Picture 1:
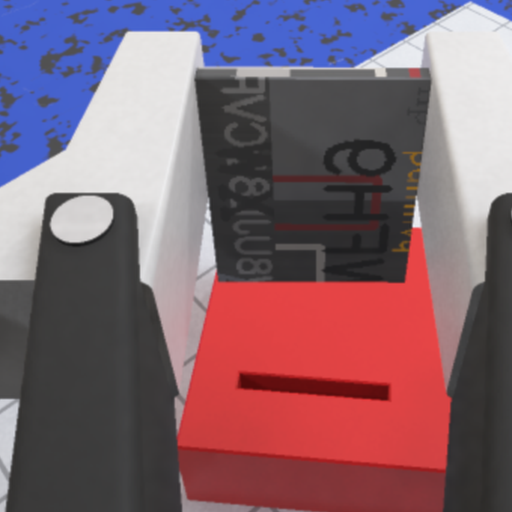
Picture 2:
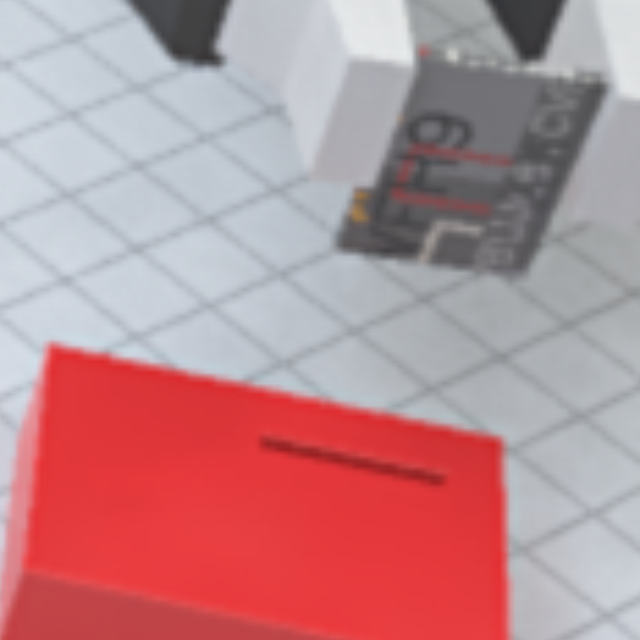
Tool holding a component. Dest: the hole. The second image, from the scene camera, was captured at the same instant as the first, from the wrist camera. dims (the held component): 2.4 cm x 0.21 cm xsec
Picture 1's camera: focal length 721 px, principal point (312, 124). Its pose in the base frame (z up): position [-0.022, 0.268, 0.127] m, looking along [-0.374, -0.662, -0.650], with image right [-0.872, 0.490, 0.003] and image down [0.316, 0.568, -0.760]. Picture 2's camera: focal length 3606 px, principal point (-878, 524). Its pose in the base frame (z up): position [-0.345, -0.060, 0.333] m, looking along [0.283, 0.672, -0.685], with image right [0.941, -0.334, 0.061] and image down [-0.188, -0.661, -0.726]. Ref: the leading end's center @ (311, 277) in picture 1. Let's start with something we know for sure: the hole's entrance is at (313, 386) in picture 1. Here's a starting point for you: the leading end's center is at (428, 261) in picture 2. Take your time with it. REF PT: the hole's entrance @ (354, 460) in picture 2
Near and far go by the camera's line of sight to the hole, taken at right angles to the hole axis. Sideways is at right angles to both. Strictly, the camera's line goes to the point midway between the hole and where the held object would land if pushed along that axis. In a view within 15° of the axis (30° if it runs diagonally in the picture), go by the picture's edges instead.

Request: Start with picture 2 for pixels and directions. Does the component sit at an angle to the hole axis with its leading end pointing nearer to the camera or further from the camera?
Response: Further

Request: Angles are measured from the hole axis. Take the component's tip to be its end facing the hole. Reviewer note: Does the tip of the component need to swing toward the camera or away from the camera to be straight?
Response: The tip needs to swing 2.2° toward the camera.

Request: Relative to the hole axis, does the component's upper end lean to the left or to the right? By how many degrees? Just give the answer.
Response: 0.5 degrees right

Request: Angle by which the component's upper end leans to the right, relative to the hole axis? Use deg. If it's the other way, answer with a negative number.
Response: 0.5

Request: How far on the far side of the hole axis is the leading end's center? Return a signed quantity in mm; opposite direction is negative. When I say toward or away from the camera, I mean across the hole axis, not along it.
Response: 3

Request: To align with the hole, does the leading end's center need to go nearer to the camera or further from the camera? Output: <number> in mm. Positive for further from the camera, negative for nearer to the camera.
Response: -3

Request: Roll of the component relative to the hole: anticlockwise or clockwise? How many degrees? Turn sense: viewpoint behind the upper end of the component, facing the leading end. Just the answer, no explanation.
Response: 5.0 degrees anticlockwise

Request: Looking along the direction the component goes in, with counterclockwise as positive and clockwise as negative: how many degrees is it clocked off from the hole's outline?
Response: 5.0°
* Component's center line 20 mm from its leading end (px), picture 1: (312, 160)
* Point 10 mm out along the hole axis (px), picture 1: (313, 351)
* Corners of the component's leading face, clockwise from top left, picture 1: (219, 270), (403, 271), (405, 283), (218, 283)
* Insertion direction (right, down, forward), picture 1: [0.00, 0.76, 0.65]
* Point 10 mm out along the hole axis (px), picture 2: (376, 404)
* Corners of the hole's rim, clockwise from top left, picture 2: (262, 434), (447, 473), (447, 486), (261, 446)
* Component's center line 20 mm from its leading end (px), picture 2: (478, 140)
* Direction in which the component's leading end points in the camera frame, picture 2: [-0.05, 0.70, 0.71]
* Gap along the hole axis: 32 mm
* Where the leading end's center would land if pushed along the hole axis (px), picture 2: (355, 446)
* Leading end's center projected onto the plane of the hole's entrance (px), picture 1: (311, 402)
